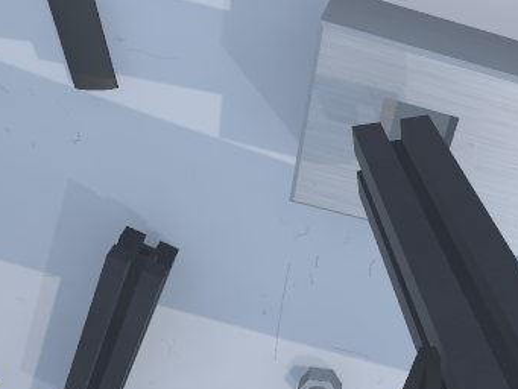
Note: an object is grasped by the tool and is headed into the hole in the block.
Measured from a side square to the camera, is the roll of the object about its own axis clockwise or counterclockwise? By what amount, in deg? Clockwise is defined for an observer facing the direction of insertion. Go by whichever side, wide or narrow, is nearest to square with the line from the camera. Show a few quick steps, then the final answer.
Across its tip, its midline runs from (355, 162) to (429, 150)
Square to the camera, that would run from (358, 173) to (426, 138)
So it's rolled about 20° clockwise
Final answer: Clockwise, 20°
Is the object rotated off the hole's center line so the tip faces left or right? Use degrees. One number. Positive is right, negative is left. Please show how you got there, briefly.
Tip at (392, 156)
50 mm back along its center line: (444, 264)
If it were straight, that would be at (379, 259)
The difference has a component of 65.3 px right
At about 4.74 px/mm, that's 65.3 / 4.74 = 13.8 mm
Its tail end leans asin(13.8 / 50) = 16° that way, so its tip points left
Final answer: -16
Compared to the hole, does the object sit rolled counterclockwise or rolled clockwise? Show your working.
Across its tip, its midline runs from (355, 162) to (429, 150)
Matched to the hole, that would run from (356, 151) to (427, 161)
So it's rolled about 18° counterclockwise
Final answer: Counterclockwise
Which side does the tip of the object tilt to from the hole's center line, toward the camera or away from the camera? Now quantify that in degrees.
Toward, 1°
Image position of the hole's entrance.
(412, 143)
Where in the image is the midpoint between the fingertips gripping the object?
(505, 370)
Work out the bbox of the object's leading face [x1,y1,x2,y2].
[351, 114, 430, 195]
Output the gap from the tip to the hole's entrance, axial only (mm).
12.2 mm
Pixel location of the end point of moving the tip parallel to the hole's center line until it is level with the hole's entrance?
(395, 137)
